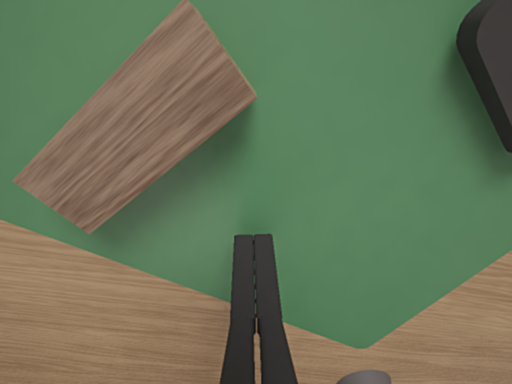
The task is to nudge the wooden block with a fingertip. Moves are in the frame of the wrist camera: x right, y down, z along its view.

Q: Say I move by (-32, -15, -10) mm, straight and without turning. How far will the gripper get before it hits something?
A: All the way

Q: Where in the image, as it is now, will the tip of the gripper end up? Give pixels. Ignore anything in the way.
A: (184, 215)

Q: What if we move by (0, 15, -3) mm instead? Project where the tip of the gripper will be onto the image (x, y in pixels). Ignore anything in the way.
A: (253, 275)

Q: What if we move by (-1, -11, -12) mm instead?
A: (250, 224)

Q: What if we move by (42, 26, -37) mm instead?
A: (368, 340)
